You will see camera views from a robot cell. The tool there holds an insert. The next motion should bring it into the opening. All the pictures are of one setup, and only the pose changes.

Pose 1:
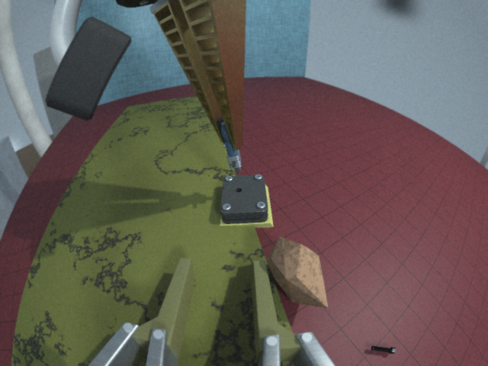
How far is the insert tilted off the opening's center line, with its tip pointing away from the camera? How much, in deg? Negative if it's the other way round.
6.8

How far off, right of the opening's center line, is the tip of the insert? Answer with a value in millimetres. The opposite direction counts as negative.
1

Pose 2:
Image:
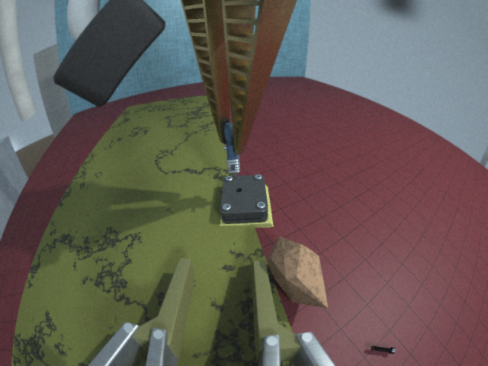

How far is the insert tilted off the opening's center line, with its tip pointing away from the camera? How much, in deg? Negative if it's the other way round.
-1.3

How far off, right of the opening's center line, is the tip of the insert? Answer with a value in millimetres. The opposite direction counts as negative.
-1

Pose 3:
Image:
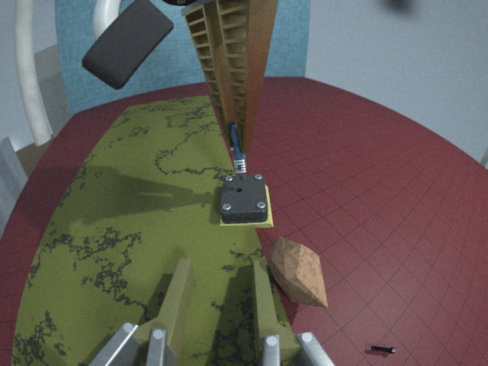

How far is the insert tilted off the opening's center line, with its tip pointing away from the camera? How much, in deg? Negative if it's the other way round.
-5.9

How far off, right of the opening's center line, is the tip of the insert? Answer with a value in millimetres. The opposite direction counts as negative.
4

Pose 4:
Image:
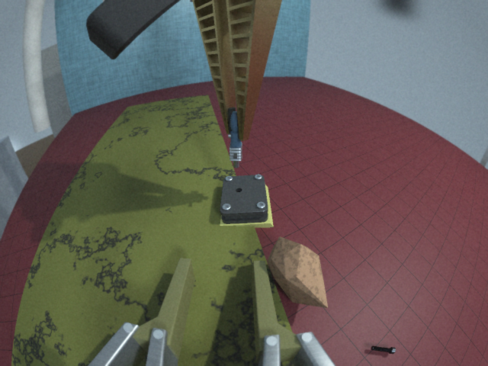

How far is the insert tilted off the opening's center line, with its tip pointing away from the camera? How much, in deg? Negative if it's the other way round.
1.3

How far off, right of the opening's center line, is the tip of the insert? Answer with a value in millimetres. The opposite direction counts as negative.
0

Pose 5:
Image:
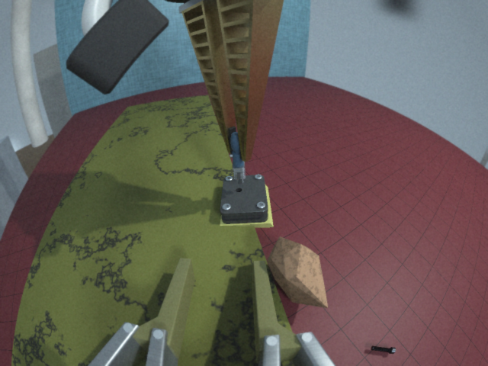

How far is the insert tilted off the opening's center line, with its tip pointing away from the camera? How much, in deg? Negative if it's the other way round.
6.6

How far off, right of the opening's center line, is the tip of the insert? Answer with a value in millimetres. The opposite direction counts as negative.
2

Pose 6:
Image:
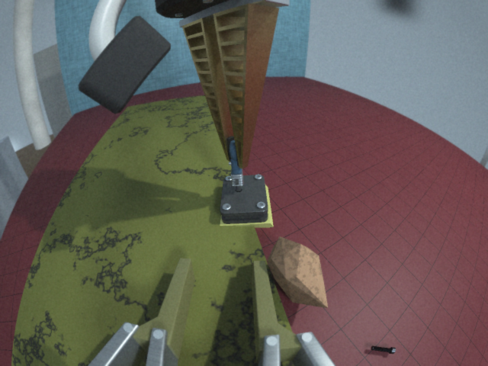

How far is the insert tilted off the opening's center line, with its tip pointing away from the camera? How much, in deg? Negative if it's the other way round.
0.0

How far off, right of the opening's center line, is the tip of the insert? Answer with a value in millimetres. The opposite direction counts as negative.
0

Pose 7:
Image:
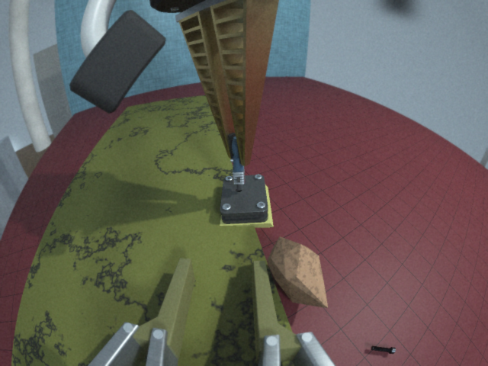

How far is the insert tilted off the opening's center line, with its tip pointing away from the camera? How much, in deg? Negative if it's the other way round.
-1.2

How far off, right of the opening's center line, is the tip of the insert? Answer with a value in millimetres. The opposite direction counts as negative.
1

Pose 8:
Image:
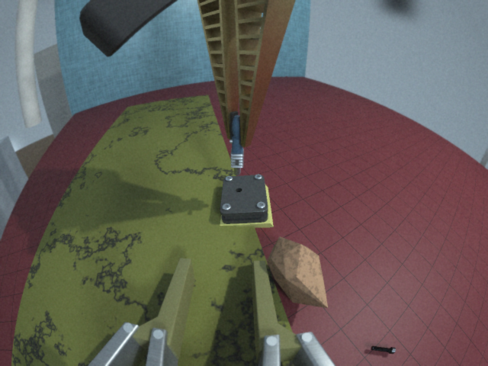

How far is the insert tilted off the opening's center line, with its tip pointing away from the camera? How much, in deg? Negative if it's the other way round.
-0.9

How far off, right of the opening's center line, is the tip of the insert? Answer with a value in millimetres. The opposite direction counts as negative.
0
